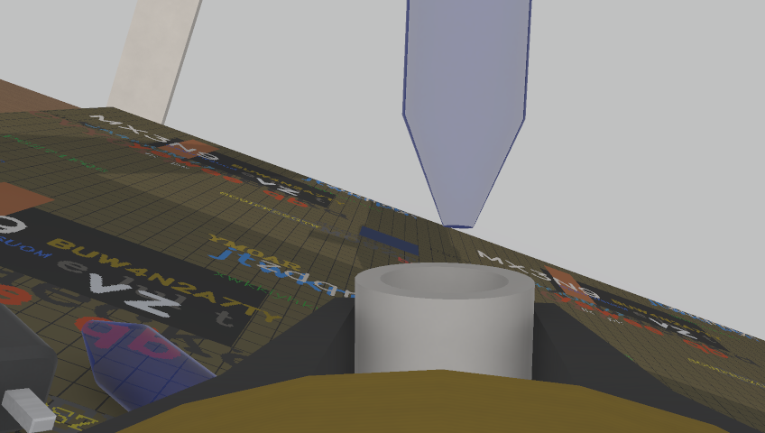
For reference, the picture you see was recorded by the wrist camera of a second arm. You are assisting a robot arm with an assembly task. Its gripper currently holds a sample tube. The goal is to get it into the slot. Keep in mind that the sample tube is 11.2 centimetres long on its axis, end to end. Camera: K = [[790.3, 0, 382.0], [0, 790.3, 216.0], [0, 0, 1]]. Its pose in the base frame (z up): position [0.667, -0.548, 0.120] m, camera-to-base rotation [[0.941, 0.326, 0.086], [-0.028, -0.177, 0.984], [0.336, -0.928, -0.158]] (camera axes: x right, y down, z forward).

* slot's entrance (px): (444, 278)
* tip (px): (458, 226)
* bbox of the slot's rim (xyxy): [380, 266, 508, 293]
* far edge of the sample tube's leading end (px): (458, 225)
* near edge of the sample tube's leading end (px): (458, 228)
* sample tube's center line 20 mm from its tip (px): (463, 123)
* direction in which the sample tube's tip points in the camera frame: [-0.04, 0.99, 0.10]
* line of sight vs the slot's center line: 78.3°
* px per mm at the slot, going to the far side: 1.0

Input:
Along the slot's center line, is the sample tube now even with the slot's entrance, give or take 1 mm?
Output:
no
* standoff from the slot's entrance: 1.04 cm
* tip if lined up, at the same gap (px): (445, 226)
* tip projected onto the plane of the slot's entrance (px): (457, 279)

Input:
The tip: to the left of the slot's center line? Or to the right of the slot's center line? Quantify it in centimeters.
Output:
0.25 cm right

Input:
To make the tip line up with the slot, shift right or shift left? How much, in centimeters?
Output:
0.25 cm left

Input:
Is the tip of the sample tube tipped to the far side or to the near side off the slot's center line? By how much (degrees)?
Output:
1.9° to the near side

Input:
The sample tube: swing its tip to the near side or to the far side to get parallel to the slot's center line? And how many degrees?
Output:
1.9° to the far side

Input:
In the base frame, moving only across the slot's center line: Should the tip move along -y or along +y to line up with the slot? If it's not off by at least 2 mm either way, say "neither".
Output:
neither

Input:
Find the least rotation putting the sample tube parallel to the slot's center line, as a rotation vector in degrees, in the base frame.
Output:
[2, -2, 1]

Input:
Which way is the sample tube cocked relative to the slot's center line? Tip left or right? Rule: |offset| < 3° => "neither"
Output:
neither

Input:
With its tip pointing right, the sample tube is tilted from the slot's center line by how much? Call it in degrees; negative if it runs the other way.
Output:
-1.5

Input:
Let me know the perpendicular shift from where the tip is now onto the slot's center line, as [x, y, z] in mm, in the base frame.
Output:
[-2.4, 0.4, -0.8]

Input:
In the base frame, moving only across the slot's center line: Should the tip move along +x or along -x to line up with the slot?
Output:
-x

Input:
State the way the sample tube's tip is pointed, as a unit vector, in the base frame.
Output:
[0.30, -0.08, -0.95]
